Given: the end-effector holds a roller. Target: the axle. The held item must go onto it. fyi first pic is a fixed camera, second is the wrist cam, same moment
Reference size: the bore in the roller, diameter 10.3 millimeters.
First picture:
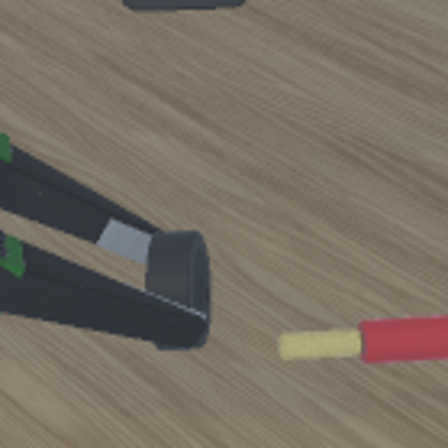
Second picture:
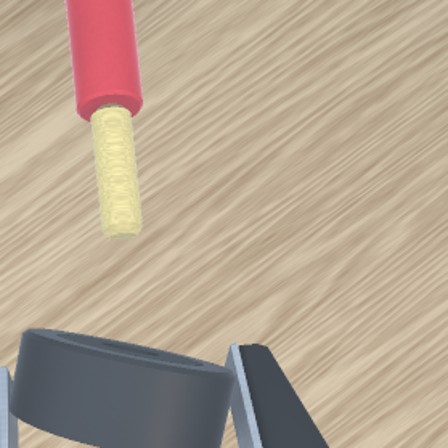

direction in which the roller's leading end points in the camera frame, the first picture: [0.97, -0.04, -0.25]
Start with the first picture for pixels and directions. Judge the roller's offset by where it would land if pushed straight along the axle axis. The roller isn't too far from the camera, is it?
No, it isn't.
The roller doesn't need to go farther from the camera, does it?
Yes, it does.
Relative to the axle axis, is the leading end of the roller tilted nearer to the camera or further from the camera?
nearer
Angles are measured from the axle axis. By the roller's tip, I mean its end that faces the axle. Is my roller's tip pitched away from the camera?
No.
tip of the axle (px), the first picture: (278, 346)
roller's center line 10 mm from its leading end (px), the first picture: (169, 290)
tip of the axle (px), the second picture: (123, 236)
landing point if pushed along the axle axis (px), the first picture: (280, 285)
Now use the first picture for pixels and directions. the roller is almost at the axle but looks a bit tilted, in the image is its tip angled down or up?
its tip is angled down.
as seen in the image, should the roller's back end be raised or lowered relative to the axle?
it should be lowered.
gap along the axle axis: 24.8 mm
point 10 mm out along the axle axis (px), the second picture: (128, 284)
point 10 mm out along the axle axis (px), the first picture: (247, 348)
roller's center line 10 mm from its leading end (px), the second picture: (118, 406)
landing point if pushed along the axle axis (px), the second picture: (115, 204)
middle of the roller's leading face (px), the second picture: (130, 349)
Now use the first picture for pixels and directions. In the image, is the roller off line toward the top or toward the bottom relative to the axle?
Toward the top
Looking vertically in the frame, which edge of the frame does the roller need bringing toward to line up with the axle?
The bottom edge
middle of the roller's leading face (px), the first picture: (200, 289)
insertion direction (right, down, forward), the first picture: [1.00, -0.04, 0.08]
